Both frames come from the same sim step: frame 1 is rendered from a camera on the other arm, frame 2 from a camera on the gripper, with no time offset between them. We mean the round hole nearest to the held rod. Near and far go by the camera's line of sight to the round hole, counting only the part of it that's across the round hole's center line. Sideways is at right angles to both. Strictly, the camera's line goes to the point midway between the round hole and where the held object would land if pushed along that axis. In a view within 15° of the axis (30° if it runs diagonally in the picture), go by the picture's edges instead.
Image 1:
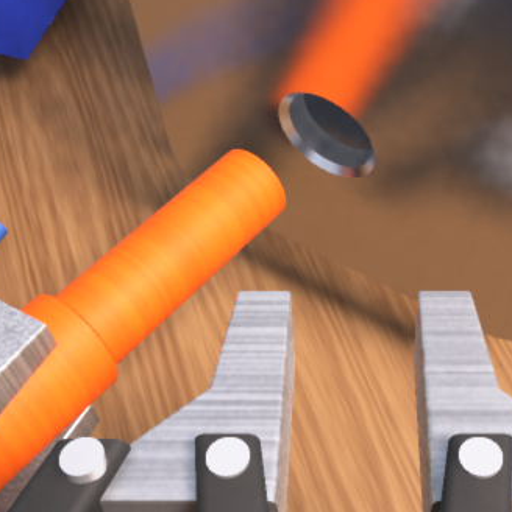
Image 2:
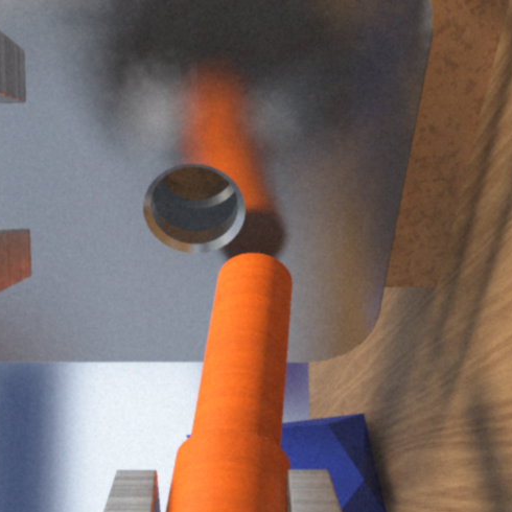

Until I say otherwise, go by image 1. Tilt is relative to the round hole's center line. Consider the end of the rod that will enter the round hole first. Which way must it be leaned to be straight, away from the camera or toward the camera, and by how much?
Toward the camera, 3°
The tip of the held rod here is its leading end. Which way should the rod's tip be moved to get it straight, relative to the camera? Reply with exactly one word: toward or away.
toward
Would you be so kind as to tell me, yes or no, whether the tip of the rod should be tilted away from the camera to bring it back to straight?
No
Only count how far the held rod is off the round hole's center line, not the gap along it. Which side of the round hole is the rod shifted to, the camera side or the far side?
The far side, 17.4 mm.
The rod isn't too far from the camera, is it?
Yes, it is.
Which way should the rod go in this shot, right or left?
It should go right.
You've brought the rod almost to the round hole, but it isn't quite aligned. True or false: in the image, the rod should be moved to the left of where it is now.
False
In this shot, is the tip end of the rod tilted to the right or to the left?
It's tilted to the right.
